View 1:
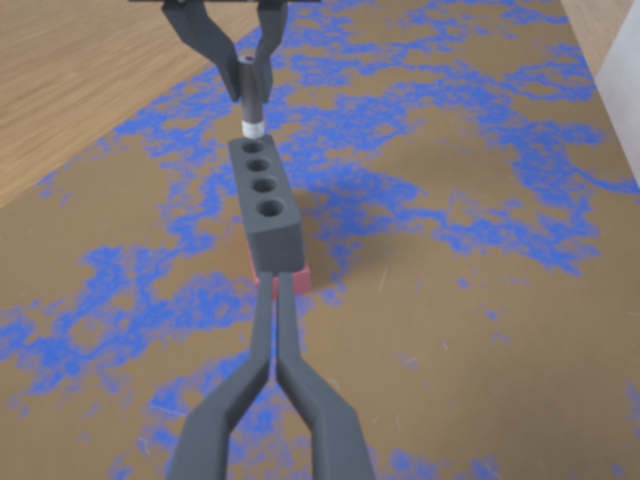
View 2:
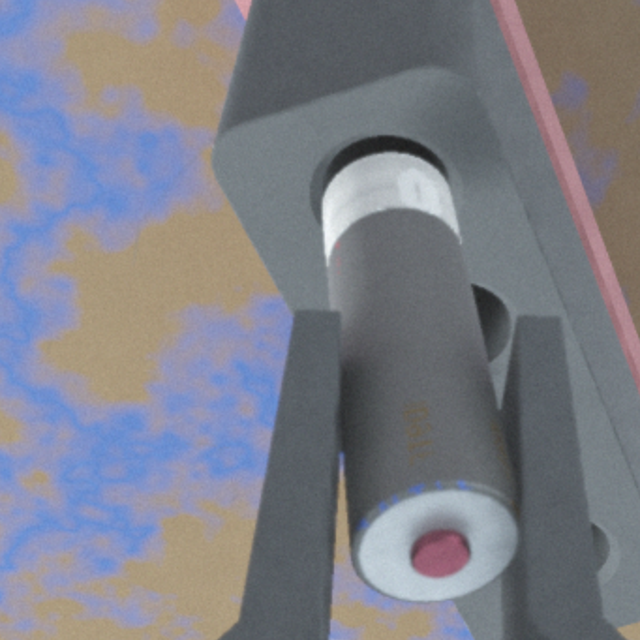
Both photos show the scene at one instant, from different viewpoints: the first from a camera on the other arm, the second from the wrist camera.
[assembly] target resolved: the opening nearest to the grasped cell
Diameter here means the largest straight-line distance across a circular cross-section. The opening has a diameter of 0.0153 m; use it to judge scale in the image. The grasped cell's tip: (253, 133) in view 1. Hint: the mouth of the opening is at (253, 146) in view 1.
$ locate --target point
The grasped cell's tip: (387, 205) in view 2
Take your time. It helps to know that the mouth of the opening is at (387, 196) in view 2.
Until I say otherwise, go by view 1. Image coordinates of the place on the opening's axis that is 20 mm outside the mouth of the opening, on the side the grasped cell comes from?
(249, 120)
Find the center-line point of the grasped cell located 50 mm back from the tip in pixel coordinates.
(249, 58)
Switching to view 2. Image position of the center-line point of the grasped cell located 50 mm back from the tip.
(439, 547)
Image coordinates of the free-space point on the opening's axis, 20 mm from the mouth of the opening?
(382, 299)
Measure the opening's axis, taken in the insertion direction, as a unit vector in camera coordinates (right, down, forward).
[-0.10, -0.55, 0.83]
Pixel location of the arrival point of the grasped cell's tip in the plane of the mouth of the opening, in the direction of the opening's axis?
(389, 167)
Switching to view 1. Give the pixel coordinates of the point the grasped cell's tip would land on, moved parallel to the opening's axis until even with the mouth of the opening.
(255, 143)
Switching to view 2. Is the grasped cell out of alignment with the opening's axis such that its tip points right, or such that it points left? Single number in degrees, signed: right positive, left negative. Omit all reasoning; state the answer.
-6.3
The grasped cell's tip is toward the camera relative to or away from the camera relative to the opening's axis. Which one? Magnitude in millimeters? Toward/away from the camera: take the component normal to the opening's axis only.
toward, 4 mm
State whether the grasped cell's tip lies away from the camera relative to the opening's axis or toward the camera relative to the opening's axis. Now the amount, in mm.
toward, 4 mm
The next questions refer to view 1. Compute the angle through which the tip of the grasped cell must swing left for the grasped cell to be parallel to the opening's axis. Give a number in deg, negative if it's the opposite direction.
-5.8
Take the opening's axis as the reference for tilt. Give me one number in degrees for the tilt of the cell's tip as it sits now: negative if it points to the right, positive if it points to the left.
+5.8°
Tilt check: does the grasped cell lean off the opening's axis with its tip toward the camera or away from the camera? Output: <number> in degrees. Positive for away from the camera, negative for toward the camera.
2.3
